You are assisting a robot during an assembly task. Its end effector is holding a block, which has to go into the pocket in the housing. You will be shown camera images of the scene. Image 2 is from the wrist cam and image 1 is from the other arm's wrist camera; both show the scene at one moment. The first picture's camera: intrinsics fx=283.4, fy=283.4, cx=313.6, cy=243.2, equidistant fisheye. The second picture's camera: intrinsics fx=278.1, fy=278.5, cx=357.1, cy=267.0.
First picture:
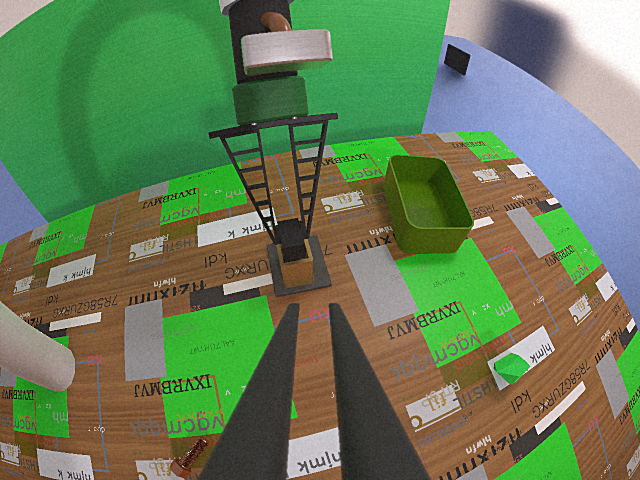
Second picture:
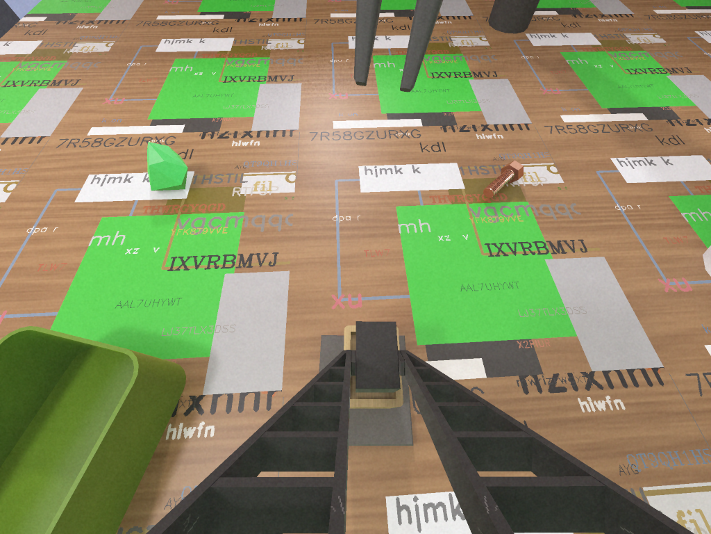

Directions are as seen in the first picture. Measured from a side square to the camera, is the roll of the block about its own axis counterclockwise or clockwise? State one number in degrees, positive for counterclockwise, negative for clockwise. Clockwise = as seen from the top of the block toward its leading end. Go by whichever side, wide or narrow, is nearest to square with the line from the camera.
5
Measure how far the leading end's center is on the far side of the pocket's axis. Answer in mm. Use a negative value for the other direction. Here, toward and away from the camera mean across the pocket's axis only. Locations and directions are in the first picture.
-1.3
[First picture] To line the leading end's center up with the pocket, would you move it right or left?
right
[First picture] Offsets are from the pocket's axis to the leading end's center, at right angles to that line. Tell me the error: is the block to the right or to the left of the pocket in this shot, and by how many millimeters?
To the left, 1.0 millimeters
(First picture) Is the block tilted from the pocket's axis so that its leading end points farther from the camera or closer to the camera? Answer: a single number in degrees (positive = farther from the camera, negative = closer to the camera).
0
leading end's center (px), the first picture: (292, 246)
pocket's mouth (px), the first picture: (292, 245)
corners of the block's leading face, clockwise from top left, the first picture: (279, 236), (299, 232), (305, 257), (284, 262)
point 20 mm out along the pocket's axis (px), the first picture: (291, 233)
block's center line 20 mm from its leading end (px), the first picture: (290, 235)
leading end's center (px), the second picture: (374, 361)
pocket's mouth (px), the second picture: (372, 363)
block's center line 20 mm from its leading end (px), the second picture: (376, 354)
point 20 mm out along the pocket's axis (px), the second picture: (374, 357)
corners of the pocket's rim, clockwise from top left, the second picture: (350, 331), (392, 331), (396, 399), (349, 398)
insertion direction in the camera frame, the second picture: [-0.01, 0.47, 0.88]
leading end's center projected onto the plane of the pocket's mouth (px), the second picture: (374, 361)
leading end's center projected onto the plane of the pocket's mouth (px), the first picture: (292, 246)
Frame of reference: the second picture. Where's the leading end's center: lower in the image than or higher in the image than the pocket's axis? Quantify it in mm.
higher, 1.2 mm
